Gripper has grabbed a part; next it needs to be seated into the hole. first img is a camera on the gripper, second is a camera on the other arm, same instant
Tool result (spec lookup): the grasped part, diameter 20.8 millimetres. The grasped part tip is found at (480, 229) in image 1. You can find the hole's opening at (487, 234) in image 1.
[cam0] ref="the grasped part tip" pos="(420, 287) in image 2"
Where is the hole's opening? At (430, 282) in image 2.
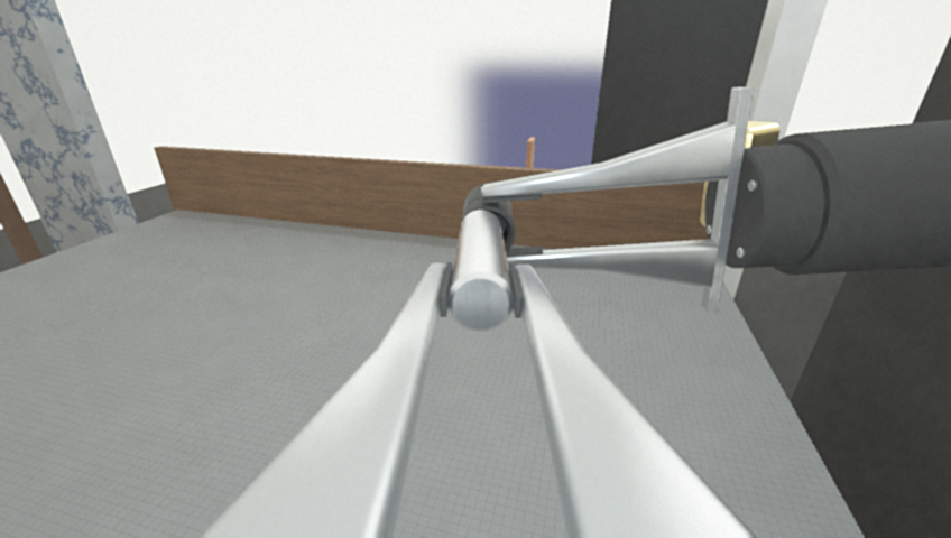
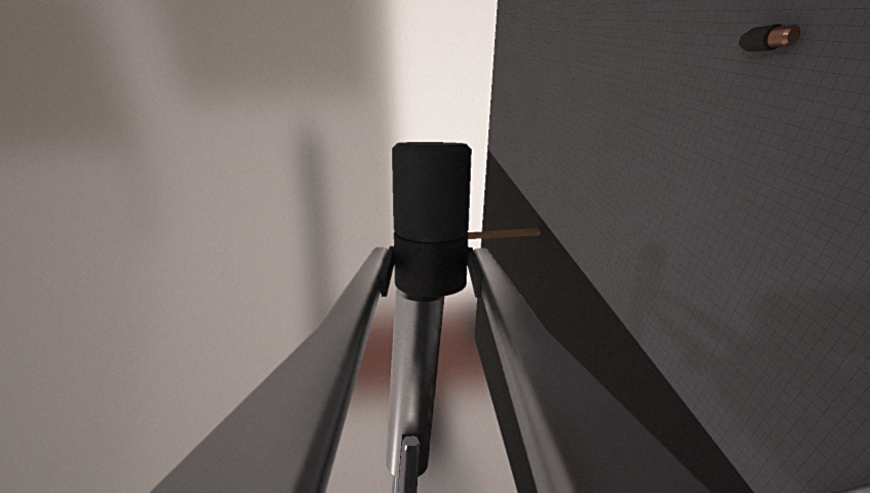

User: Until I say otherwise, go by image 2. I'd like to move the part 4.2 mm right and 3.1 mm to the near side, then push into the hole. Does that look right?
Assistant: No. Swing the part's rear end 4 deg right, pivoting on its tip. Then make that move, and slide it straight in.
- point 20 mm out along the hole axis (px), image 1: (487, 247)
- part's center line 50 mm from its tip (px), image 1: (480, 260)
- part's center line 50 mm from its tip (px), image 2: (412, 389)
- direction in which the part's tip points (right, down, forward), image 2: [0.08, -0.96, -0.28]
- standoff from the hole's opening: 4.0 mm
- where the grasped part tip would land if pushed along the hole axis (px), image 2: (420, 279)
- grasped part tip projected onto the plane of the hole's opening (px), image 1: (480, 226)

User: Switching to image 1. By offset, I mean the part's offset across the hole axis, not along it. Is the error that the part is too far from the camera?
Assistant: No

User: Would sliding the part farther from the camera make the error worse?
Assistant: No

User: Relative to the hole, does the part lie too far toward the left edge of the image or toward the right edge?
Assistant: It lies too far toward the left edge.

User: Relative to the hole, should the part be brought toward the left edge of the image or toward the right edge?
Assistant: It should be brought toward the right edge.
